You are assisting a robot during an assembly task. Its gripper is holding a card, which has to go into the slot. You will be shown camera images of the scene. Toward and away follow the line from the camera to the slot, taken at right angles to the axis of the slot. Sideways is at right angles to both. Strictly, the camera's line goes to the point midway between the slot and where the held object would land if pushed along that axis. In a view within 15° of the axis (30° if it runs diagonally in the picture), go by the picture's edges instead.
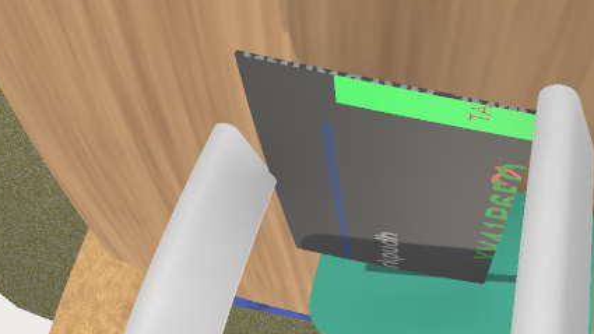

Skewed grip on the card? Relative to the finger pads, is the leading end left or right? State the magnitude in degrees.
left, 26°
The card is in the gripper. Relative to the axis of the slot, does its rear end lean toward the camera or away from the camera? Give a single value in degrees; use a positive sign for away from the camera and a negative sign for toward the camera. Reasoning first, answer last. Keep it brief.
If it were straight, the card would be seen about 30° from end-on
It's seen about 20° from end-on
Its rear end leans 30 - 20 = 10° toward the camera, so its leading end points away from the camera
Final answer: -10
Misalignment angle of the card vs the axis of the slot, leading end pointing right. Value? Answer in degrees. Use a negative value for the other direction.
-10
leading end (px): (389, 266)
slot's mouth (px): (455, 274)
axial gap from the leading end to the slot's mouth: 8.3 mm
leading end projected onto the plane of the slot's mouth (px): (396, 278)
